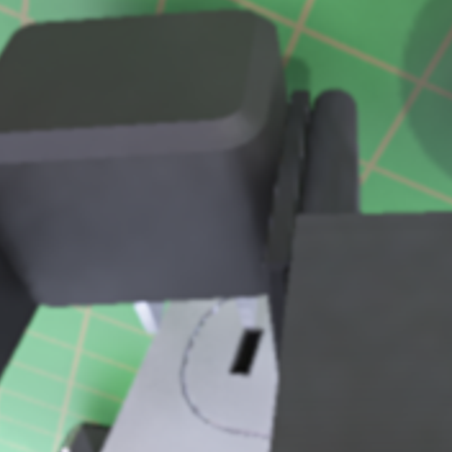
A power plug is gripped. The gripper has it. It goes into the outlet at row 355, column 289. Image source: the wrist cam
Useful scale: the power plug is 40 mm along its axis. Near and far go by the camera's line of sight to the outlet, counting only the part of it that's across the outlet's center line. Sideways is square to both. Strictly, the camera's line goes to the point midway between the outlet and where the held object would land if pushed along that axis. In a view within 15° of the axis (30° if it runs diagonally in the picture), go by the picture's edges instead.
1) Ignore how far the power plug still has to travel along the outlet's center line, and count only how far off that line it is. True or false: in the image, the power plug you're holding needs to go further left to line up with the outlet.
False
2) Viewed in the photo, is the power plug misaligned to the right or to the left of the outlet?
Left
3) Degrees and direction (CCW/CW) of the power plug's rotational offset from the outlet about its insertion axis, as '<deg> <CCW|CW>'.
11 CCW
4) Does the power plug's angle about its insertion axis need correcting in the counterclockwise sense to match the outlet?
No.
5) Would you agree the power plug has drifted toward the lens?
No
